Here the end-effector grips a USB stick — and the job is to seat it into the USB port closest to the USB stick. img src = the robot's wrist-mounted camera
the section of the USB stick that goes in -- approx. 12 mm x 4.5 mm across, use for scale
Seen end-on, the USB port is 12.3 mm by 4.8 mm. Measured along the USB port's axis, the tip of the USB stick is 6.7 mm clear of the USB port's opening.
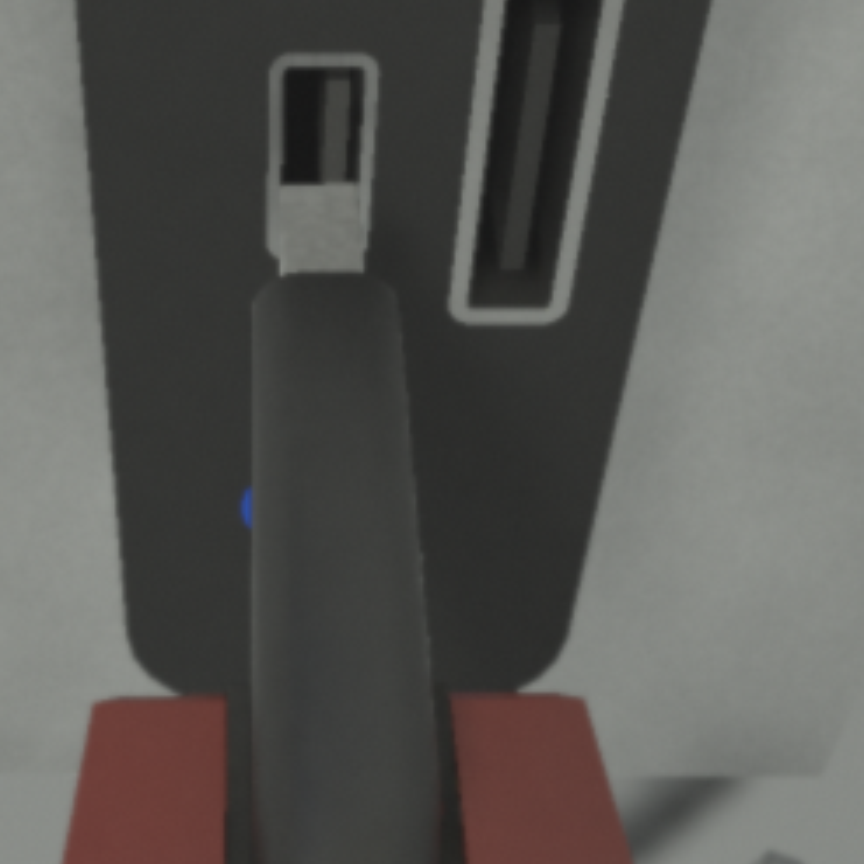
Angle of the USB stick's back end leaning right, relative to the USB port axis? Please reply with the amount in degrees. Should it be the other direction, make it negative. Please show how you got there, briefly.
Tip at (316, 271)
30 mm back along its center line: (331, 650)
If it were straight, that would be at (329, 650)
The difference has a component of 1.9 px right
At about 20.55 px/mm, that's 1.9 / 20.55 = 0.1 mm
Its back end leans asin(0.1 / 30) = 0° that way
So: 0
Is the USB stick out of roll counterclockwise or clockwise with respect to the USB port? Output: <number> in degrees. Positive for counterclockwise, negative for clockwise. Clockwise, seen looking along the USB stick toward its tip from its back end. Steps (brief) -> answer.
Across its tip, its midline runs from (279, 272) to (354, 271)
Matched to the USB port, that would run from (279, 271) to (354, 271)
So it's rolled about 1° counterclockwise
So: 1
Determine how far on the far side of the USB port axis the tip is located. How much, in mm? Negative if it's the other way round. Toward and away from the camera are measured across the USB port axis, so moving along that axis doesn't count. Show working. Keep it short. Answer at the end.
Tip at (316, 271), USB port at (320, 161)
Gap along the axis ≈ 6.7 mm
Pushed straight in, it lands at (314, 204)
Its miss has a component of 42.5 px away from the camera
Scale that way ≈ 14.53 px/mm
Offset = 42.5 / 14.53 = 2.9 mm
So: 2.9
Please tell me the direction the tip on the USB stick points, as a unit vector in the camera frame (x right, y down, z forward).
[0.00, -0.80, 0.60]
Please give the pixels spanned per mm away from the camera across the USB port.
14.9
